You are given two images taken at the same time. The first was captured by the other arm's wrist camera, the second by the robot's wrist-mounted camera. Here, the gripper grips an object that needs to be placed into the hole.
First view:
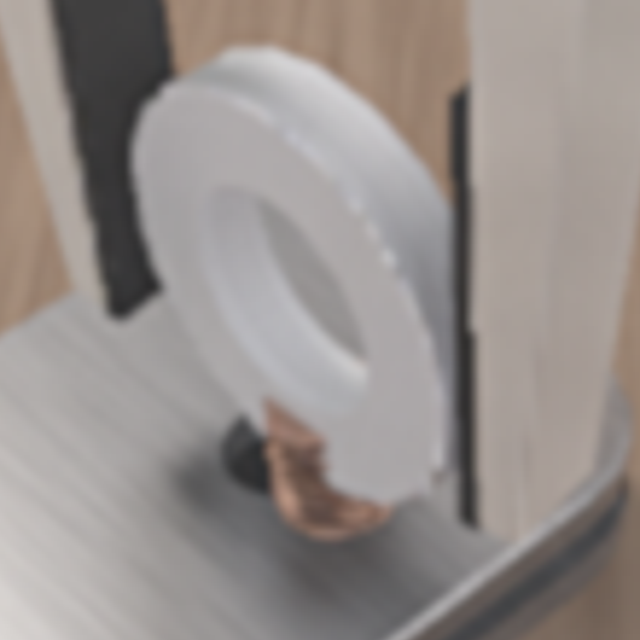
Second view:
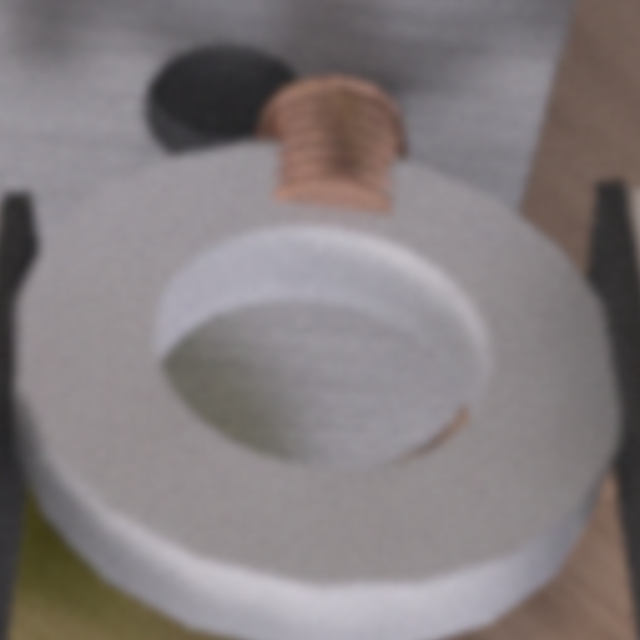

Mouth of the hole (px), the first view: (286,448)
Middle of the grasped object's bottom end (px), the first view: (337,495)
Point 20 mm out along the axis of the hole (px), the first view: (267,267)
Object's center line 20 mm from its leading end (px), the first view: (313,305)
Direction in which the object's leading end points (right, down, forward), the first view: [0.07, 0.70, 0.71]
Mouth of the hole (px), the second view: (226,110)
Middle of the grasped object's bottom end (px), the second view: (333,132)
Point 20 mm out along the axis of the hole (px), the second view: (217,330)
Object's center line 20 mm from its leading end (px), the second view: (319,349)
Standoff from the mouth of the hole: 0 mm
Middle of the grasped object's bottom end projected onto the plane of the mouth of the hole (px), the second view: (333,128)
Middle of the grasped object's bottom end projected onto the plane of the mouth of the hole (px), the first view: (338,499)

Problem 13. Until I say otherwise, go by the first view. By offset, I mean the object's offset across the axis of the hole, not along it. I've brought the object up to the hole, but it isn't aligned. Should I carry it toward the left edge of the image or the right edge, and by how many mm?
The left edge, 4 mm

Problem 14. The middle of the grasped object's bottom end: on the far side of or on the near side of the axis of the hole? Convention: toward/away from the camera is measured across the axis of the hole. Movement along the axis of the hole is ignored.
Near side

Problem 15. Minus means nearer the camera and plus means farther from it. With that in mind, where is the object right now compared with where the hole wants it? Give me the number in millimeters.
-6 mm

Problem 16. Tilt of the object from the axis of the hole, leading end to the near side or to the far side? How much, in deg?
3.0° to the near side

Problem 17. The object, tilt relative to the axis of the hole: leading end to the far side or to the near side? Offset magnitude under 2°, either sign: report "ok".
Near side

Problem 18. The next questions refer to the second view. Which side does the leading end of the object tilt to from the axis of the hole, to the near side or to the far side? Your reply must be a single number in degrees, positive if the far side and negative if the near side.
0.8

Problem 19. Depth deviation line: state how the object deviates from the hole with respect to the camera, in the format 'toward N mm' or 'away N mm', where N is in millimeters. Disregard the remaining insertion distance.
away 1 mm
